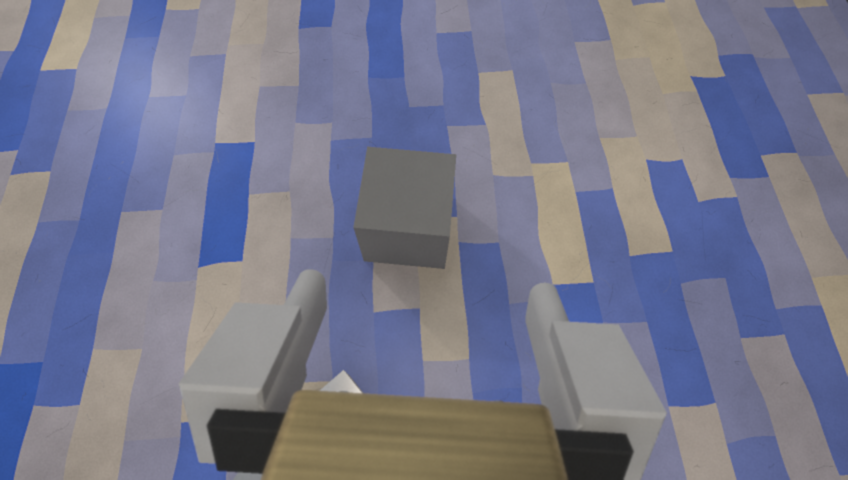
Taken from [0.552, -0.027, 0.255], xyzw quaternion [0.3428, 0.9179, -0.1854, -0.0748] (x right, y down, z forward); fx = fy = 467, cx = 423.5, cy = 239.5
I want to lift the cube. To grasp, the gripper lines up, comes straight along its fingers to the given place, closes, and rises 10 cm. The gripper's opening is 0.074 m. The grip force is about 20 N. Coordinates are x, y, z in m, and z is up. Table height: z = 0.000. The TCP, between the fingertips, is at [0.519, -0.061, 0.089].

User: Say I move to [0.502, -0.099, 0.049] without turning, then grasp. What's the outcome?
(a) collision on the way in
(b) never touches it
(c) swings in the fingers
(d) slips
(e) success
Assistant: b
